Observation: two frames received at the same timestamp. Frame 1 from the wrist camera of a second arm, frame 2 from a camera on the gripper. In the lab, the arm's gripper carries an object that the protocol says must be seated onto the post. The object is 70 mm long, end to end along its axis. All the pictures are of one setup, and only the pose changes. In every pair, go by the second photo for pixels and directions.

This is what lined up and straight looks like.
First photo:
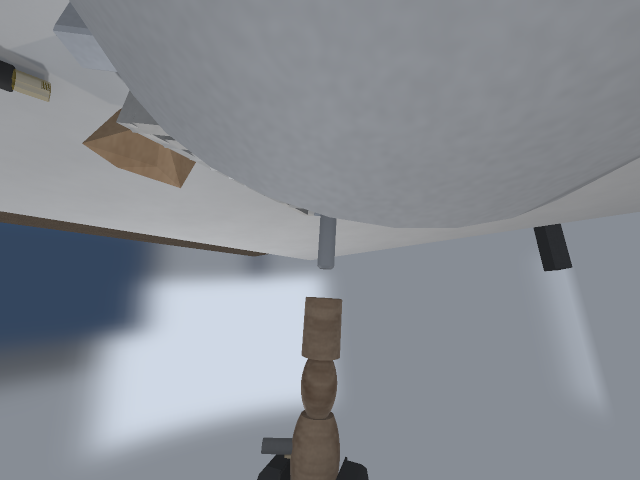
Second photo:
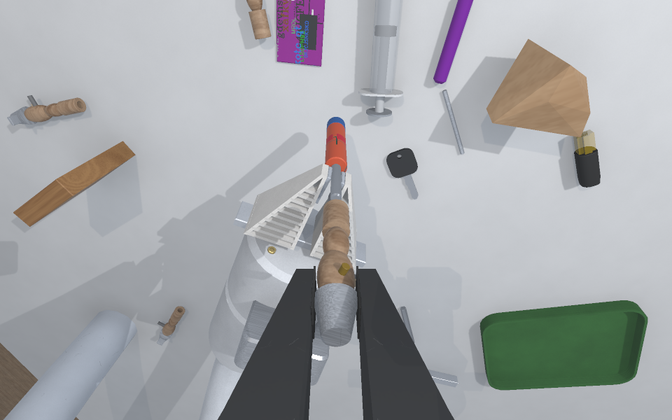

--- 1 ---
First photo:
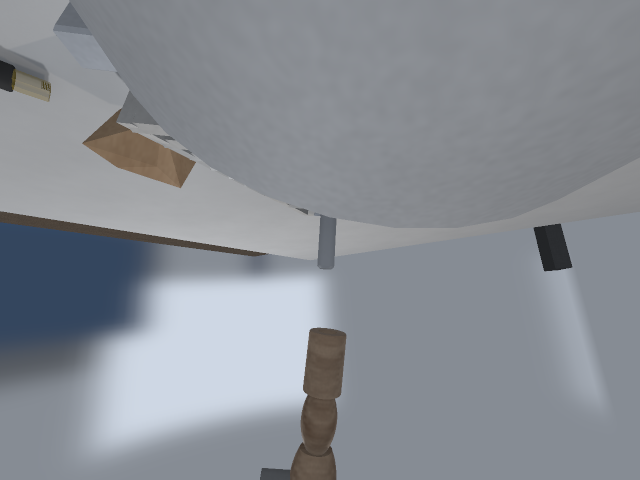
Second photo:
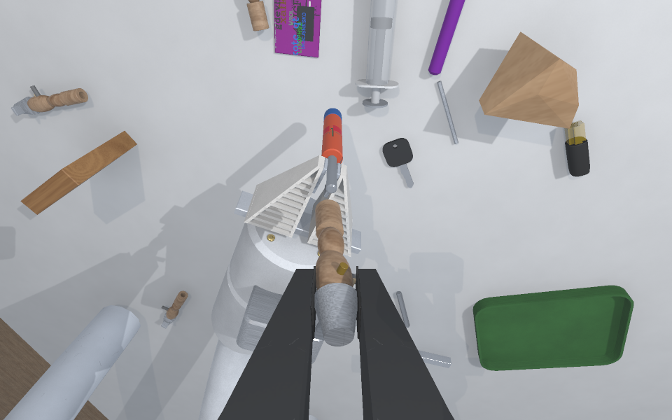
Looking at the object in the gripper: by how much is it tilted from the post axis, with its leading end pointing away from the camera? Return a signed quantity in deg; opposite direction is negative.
+3

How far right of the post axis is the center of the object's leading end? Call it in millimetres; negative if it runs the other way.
-1.6

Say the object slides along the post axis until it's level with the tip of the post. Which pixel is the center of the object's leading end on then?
(328, 187)
